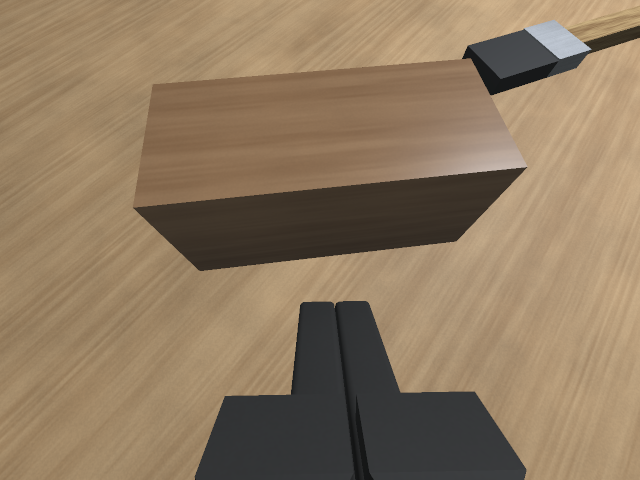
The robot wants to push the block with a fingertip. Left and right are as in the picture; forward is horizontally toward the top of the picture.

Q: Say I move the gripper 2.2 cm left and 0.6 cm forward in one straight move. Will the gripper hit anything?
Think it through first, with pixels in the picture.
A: Path of the gripper's tip: (334, 318) to (272, 300)
Height above the table: 3.1 cm to 3.1 cm
Nothing is in the way.
Answer: No.

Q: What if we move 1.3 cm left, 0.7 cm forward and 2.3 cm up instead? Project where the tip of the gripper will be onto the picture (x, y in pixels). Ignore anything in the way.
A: (291, 279)

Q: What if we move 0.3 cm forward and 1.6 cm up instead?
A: (336, 296)

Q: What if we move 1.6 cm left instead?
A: (288, 318)

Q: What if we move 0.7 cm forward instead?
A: (334, 298)

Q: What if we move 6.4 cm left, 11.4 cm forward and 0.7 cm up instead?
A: (199, 77)

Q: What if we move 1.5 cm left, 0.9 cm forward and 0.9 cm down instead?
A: (293, 300)
